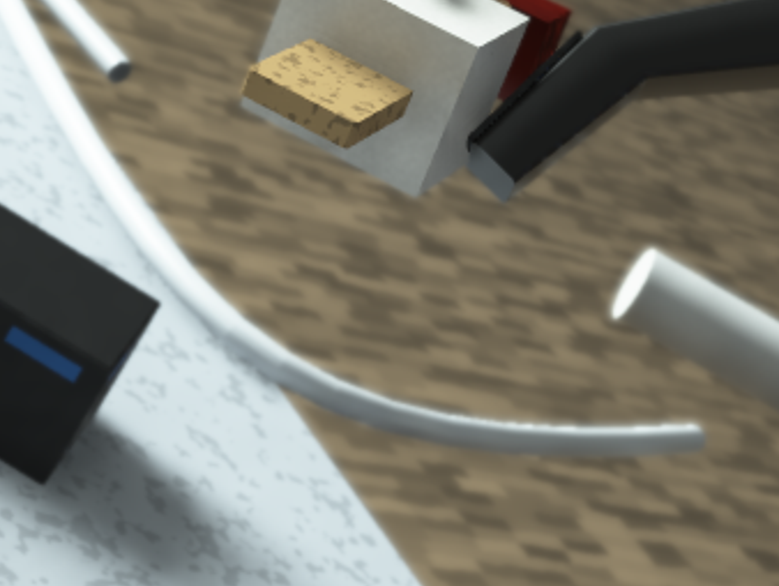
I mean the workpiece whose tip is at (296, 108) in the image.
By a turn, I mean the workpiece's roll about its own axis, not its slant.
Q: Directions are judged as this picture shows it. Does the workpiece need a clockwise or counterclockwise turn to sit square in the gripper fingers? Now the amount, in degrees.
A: 18° clockwise
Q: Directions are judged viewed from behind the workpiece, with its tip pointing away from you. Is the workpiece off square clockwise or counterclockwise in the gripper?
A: clockwise
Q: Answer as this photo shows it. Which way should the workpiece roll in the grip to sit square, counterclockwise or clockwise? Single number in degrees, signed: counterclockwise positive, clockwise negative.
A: -18
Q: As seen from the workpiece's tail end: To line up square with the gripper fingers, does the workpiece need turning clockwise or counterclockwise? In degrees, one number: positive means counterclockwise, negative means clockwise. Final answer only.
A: 18
